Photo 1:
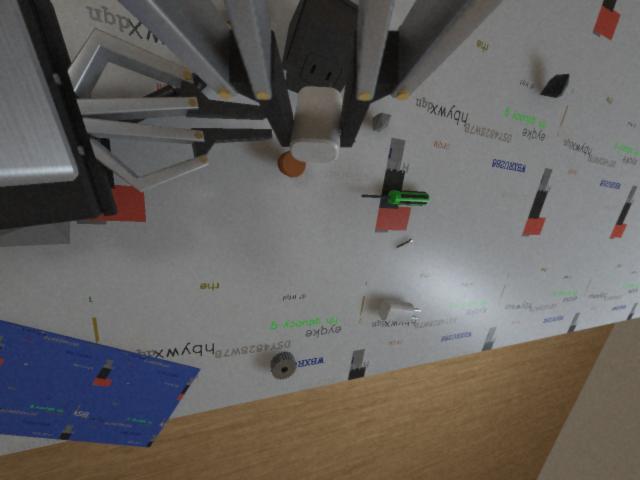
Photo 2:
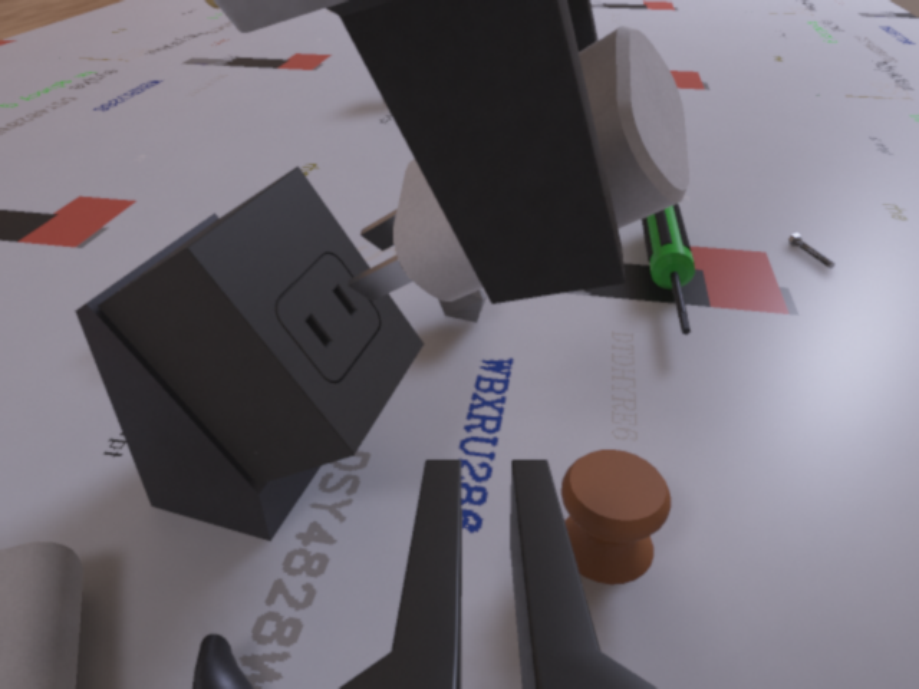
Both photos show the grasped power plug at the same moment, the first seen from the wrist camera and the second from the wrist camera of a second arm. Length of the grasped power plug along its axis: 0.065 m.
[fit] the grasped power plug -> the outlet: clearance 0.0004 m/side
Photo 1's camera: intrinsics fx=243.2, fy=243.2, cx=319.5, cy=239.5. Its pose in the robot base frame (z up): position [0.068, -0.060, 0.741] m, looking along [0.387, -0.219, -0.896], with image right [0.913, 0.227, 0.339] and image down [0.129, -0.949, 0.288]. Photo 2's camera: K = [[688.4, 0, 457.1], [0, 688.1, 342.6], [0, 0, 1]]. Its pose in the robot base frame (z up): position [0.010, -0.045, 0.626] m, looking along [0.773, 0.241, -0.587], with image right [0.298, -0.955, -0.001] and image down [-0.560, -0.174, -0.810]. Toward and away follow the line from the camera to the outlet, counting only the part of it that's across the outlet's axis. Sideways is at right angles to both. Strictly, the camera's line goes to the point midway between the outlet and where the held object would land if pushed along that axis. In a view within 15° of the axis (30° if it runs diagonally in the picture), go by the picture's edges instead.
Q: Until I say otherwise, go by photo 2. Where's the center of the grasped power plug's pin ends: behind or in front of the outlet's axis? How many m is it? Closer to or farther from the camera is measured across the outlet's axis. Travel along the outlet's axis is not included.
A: in front, 0.0038 m

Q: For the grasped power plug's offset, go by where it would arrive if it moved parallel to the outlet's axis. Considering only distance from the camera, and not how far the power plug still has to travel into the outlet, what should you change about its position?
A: Move it farther from the camera

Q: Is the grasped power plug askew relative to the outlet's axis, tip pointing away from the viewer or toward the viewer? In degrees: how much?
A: away, 5.5°

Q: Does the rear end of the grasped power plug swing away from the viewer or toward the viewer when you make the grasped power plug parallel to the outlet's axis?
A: away

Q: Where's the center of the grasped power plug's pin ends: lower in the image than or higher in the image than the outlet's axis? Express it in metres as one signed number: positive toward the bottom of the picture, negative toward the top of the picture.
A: -0.0063

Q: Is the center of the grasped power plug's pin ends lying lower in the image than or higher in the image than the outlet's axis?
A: higher

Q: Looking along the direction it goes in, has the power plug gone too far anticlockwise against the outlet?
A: Yes

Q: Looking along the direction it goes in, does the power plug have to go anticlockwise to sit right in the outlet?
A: No
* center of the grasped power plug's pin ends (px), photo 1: (322, 80)
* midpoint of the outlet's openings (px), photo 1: (320, 73)
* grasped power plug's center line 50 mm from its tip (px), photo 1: (316, 134)
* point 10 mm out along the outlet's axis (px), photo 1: (320, 83)
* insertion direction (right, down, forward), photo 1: [0.01, -0.95, 0.33]
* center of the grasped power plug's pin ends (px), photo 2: (365, 265)
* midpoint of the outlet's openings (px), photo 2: (332, 315)
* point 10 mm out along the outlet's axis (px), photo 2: (364, 300)
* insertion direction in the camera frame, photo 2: [-0.79, 0.30, 0.54]
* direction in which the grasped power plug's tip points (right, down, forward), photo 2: [-0.73, 0.28, 0.62]
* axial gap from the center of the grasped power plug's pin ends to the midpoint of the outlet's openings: 0.0171 m
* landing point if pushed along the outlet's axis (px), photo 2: (308, 294)
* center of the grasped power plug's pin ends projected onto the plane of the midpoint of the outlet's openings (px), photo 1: (322, 63)
